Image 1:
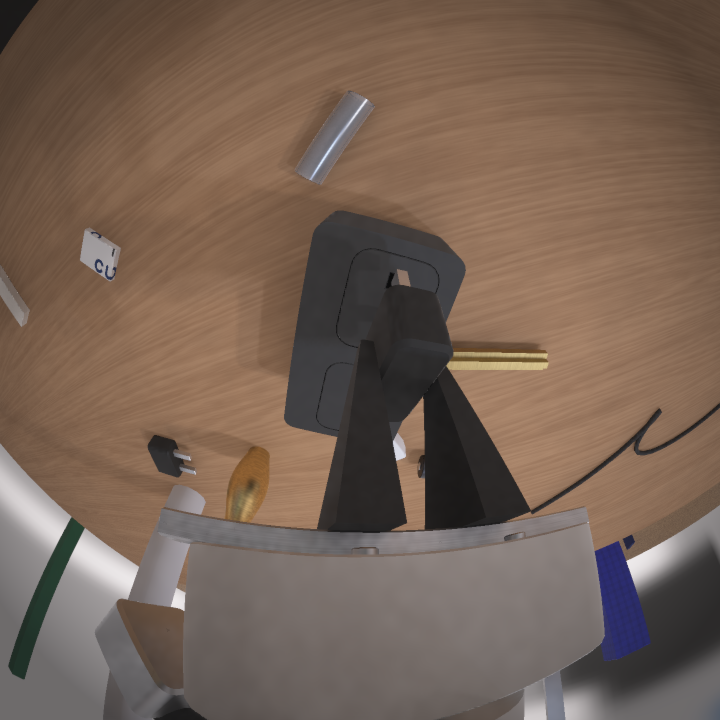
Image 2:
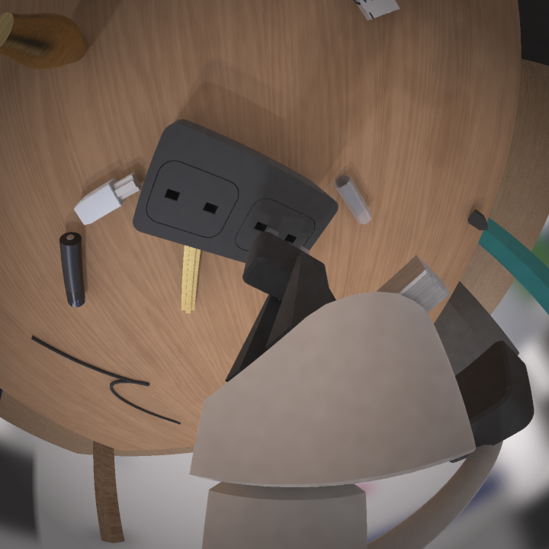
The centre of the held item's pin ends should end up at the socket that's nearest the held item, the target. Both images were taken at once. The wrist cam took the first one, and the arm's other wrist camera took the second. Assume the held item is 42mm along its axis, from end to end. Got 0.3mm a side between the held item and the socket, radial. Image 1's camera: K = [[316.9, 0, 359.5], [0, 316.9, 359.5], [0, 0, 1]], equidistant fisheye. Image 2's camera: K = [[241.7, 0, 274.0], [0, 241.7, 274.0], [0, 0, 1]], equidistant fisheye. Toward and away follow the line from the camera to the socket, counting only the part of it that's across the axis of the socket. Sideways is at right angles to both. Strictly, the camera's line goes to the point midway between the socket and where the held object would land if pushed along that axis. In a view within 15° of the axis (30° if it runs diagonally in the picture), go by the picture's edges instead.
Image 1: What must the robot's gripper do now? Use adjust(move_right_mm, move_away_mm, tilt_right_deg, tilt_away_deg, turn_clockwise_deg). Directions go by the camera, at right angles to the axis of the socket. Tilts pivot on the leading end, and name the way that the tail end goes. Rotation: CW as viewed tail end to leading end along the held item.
adjust(-1.7, 5.9, -2, -18, -1)
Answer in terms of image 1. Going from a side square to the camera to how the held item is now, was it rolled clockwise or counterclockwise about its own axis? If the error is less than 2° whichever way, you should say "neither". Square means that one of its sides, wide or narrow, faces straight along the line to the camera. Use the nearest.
clockwise
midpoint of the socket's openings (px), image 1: (385, 306)
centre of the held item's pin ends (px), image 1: (389, 298)
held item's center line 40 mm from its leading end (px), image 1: (400, 384)
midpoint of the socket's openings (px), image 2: (276, 233)
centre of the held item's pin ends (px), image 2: (288, 241)
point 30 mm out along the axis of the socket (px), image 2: (292, 262)
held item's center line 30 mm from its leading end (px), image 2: (287, 272)
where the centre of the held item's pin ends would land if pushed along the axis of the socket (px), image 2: (285, 236)
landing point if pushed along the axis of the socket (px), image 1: (389, 292)
